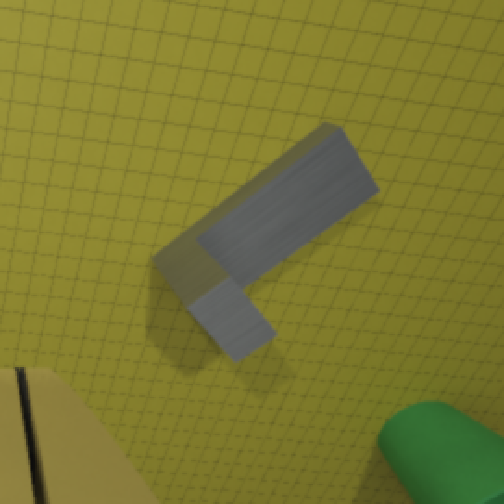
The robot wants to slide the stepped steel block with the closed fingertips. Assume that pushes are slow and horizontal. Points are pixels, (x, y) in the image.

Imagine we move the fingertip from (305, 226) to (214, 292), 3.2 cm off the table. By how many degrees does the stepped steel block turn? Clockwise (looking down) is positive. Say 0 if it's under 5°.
0
